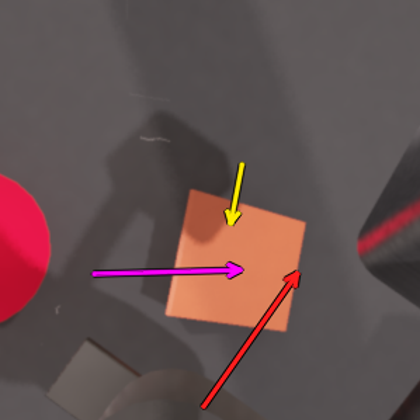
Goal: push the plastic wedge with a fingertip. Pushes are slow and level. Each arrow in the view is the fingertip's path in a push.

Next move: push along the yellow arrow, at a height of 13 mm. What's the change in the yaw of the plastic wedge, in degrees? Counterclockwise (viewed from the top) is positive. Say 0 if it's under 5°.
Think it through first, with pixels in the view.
The push goes from (242, 164) to (230, 223).
In the view, it goes mostly down.
The center of mass is at (223, 261).
The push's line passes through the center of mass.
Pushing down, through the center of mass, slides it with almost no turn.
Answer: 0
